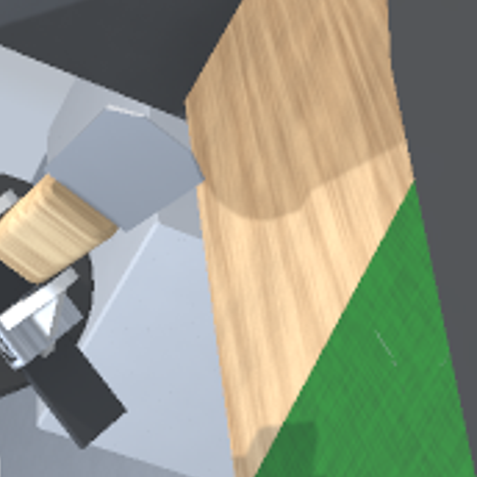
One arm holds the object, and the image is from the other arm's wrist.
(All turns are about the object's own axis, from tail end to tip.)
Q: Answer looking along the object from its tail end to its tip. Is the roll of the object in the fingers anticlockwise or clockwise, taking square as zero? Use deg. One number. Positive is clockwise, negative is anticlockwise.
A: 16.2
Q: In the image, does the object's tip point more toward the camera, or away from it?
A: Toward
